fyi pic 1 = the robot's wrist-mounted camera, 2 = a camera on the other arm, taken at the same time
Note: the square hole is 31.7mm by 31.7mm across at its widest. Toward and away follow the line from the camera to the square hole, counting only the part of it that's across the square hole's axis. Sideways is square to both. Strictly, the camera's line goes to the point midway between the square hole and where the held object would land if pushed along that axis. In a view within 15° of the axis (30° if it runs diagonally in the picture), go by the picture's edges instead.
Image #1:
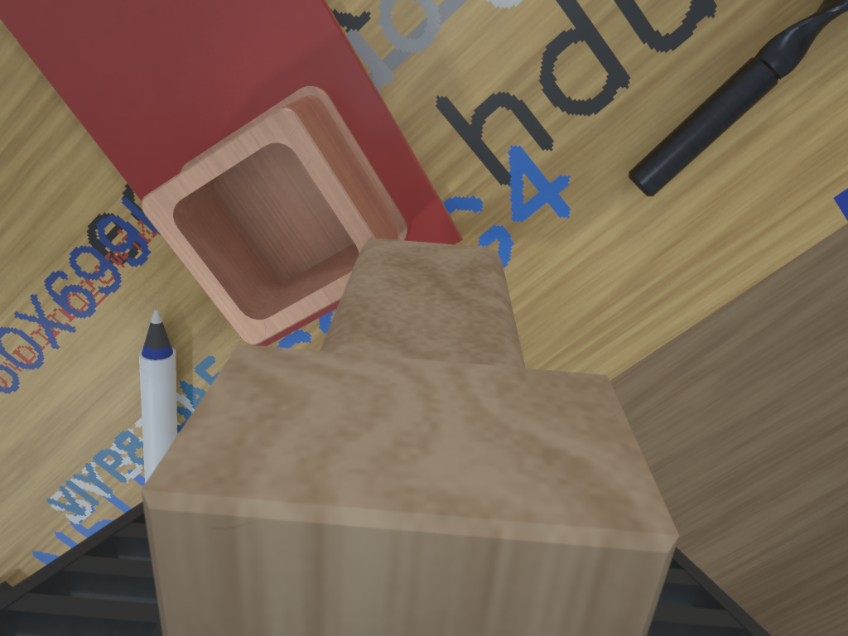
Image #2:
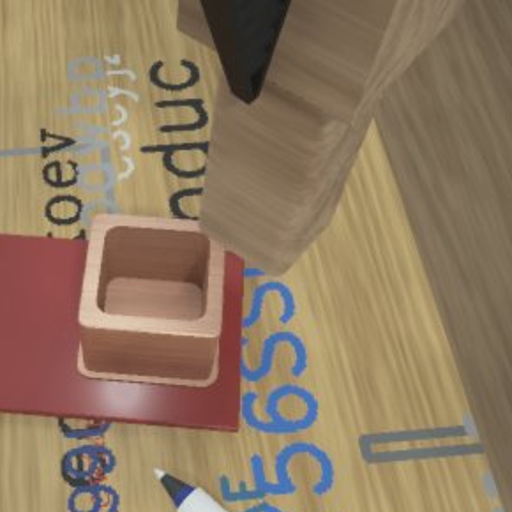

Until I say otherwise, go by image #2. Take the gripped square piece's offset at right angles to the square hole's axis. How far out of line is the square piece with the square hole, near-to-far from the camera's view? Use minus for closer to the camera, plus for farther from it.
+24 mm

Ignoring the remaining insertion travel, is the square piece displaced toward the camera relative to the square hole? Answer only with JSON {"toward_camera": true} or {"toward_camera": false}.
{"toward_camera": false}

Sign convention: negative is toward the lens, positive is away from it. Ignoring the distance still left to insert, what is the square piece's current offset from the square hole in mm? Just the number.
24

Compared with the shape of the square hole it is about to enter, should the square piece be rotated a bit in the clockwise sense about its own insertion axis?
No

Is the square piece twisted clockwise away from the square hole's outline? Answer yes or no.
Yes

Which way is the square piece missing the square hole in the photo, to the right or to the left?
It's missing it to the right.

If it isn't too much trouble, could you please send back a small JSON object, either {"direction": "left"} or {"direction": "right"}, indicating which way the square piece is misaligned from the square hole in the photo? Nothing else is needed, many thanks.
{"direction": "right"}
